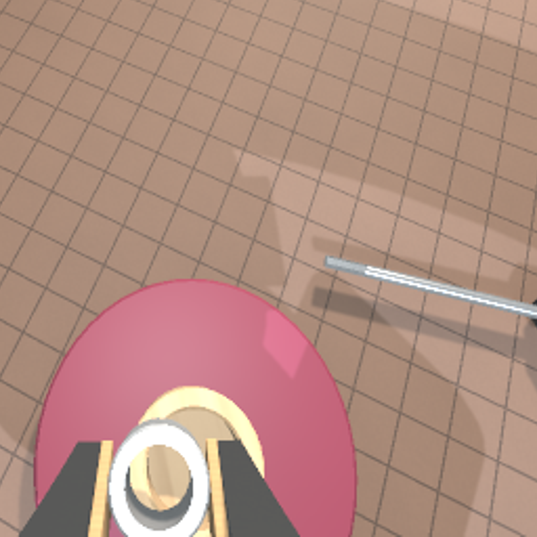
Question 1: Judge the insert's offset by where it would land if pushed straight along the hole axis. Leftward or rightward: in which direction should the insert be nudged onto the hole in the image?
Rightward
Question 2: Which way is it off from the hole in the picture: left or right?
Left
